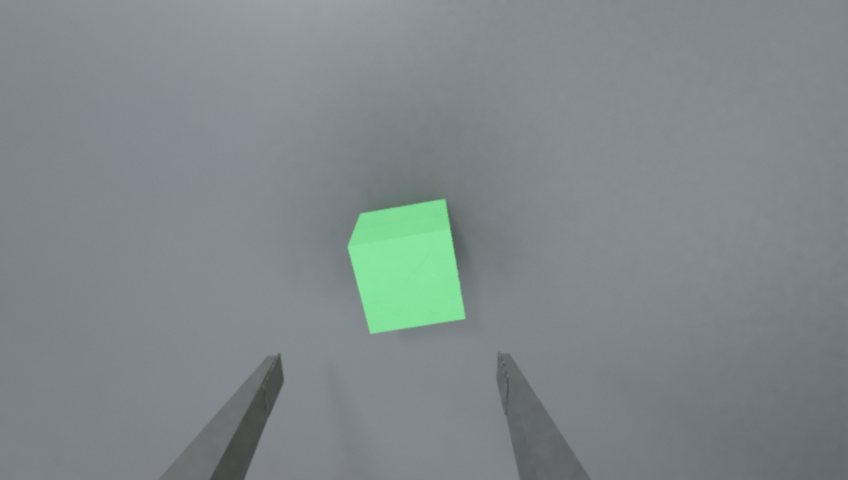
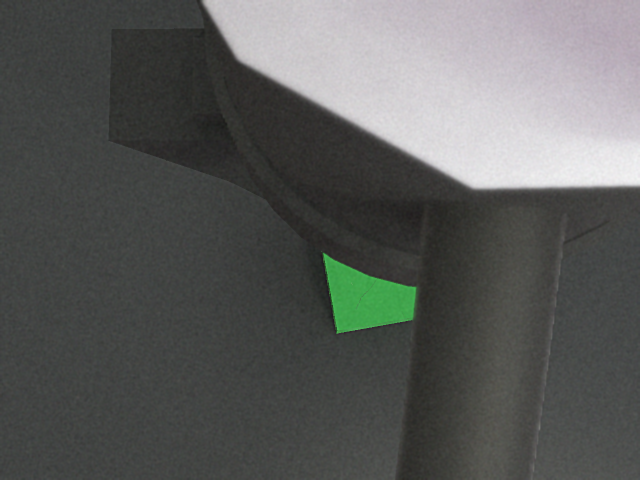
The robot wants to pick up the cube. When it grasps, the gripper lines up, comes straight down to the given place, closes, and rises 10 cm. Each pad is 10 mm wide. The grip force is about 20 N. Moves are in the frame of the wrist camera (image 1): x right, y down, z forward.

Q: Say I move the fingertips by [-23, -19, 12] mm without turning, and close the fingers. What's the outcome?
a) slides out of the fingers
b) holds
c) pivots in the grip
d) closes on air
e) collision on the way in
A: e
